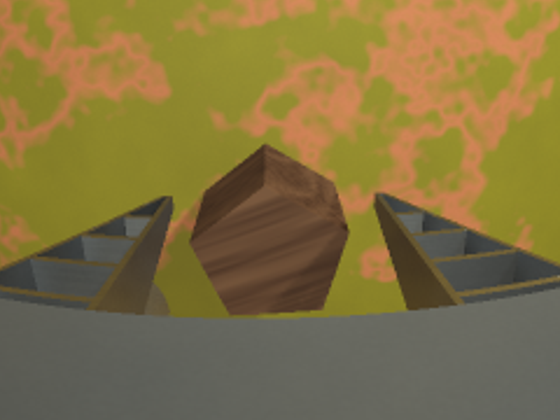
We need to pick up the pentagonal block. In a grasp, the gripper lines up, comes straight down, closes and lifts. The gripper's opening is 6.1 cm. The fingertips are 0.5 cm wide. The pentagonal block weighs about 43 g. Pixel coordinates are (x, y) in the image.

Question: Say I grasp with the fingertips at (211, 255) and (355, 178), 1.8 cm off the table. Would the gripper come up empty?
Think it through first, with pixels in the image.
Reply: Way in: clear.
The fingers overlap it by 2.4 cm from their tips.
Width at the pads: 4.8 cm
Once gripped, the pads press on it head-on.
Weight: about 43 g
Center of mass: (270, 231), 0.1 cm horizontally from the middle of where it's gripped
The pads can hold that.
Answer: No
